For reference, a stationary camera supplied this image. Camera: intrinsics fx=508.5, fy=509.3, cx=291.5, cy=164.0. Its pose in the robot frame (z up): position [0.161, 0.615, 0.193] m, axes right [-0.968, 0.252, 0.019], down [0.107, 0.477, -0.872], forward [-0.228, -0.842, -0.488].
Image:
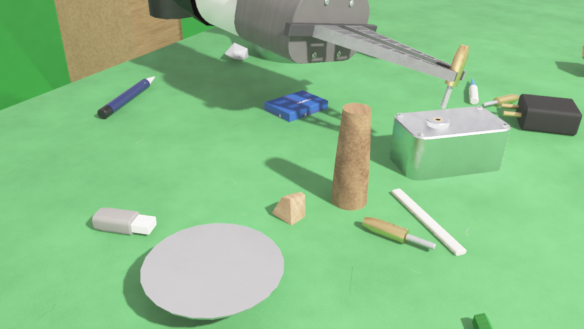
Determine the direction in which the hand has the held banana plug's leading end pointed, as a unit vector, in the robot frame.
[0.21, 0.01, -0.98]
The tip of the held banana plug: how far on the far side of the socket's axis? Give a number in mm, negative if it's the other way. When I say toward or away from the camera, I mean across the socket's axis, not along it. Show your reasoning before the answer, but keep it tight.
Leading end at (442,107), socket at (437,119)
Gap along the axis ≈ 10.6 mm
Pushed straight in, it lands at (440,121)
Its miss has a component of 1.3 px to the near side
Scale that way ≈ 0.53 px/mm
Offset = 1.3 / 0.53 = 2.5 mm
=> -2.5
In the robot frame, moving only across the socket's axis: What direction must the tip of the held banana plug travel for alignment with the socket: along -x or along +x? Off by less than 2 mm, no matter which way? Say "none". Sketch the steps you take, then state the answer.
Move right ≈ -1.7 mm, along [-0.84, 0.54, 0.00]
Move to the far side ≈ 2.5 mm, along [-0.54, -0.84, 0.00]
x: -1.7 × -0.84 + 2.5 × -0.54 = 0.1 mm
=> none
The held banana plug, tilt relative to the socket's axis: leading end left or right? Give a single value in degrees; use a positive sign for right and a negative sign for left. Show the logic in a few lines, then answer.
Leading end at (442,107)
30 mm back along its center line: (456,68)
If it were straight, that would be at (449,68)
The difference has a component of 7.4 px right
At about 1.48 px/mm, that's 7.4 / 1.48 = 5.0 mm
Its back end leans asin(5.0 / 30) = 10° that way, so its leading end points left
=> -10
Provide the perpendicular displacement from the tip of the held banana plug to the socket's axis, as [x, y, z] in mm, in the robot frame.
[0.1, -3.0, 0.0]
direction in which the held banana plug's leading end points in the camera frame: [-0.21, 0.88, 0.42]
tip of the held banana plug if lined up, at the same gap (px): (440,106)
